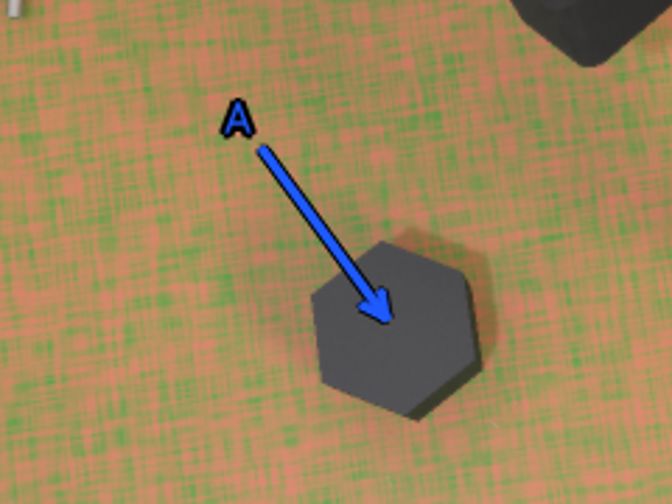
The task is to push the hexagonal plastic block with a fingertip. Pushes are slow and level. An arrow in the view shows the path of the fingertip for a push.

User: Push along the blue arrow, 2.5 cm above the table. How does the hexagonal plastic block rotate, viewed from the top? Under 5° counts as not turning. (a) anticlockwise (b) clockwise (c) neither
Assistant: c
